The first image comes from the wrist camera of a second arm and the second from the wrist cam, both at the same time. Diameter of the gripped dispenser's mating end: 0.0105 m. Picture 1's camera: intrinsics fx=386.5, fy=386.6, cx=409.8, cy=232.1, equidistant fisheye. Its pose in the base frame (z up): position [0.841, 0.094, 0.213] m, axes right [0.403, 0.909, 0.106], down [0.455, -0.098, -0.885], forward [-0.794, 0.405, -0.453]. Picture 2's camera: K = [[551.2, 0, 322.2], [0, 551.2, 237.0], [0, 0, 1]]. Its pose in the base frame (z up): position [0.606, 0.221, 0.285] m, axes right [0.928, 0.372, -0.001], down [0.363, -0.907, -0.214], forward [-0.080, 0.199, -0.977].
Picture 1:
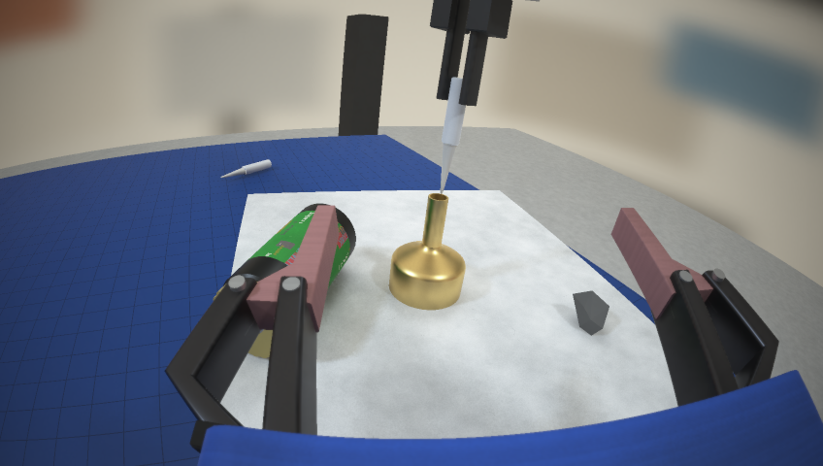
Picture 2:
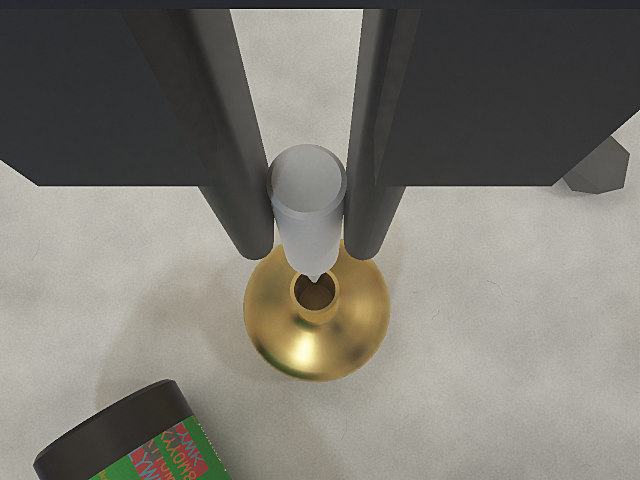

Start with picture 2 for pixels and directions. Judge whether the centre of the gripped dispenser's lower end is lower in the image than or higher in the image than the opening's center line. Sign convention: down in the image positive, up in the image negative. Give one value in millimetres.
-3.1
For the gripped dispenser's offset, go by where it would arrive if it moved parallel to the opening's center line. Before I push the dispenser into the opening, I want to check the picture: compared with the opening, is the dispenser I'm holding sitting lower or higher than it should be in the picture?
higher
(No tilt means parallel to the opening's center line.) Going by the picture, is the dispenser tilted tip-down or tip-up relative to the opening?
tip-down
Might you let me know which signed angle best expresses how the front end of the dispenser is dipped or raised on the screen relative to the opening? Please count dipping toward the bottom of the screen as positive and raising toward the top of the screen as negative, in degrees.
+2.6°
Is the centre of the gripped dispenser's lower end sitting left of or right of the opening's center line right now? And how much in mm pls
Left, 0.1 mm
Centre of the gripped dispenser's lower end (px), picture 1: (441, 193)
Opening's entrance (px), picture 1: (438, 196)
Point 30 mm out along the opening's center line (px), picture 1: (443, 160)
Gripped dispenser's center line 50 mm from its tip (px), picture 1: (452, 131)
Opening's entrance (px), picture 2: (314, 289)
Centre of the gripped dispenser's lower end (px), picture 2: (314, 279)
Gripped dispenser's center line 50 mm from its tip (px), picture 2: (311, 241)
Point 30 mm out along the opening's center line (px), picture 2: (313, 276)
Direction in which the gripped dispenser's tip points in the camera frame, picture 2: [0.00, 0.26, 0.97]
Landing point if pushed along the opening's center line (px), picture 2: (314, 280)
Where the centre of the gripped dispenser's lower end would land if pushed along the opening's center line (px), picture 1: (440, 196)
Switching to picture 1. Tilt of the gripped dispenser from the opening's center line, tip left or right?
Left
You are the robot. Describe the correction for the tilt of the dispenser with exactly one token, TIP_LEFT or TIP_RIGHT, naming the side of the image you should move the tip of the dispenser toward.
TIP_RIGHT
